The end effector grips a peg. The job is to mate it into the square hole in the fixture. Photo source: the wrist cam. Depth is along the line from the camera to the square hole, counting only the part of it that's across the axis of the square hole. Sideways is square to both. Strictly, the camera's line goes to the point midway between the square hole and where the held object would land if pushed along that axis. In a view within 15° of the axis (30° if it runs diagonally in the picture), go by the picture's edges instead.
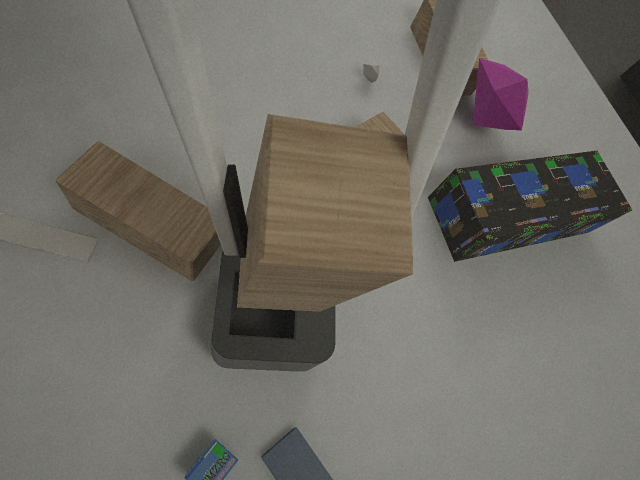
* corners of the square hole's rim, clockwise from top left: (235, 271), (296, 277), (294, 338), (229, 334)
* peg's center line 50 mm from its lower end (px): (302, 242)
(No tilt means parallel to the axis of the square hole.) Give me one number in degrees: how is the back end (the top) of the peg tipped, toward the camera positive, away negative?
+8°
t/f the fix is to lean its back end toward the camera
false
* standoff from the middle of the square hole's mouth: 63.7 mm
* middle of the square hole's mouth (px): (264, 304)
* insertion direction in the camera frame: [-0.24, 0.40, 0.89]
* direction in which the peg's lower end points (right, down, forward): [-0.24, 0.26, 0.94]
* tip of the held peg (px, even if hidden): (281, 269)
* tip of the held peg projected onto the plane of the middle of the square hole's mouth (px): (264, 304)
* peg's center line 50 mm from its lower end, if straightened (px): (303, 222)
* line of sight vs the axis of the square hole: 16°
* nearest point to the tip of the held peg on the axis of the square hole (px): (281, 269)
